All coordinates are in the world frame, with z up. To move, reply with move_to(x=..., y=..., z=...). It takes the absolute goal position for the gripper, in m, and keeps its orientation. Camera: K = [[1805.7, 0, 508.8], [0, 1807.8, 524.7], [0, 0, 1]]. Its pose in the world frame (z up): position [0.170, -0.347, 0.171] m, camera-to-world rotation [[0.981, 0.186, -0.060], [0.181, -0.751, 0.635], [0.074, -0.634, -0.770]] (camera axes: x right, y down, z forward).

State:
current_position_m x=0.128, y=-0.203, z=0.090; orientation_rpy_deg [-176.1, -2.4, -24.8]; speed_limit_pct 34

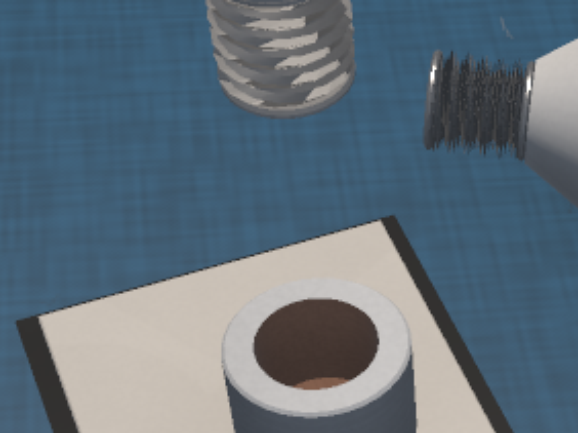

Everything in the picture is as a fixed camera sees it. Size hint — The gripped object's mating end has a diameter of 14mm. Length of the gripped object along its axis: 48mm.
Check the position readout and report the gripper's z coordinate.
0.090

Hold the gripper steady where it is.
move_to(x=0.128, y=-0.203, z=0.090)

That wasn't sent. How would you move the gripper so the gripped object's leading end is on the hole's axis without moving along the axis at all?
move_to(x=0.127, y=-0.202, z=0.090)

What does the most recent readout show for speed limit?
34%
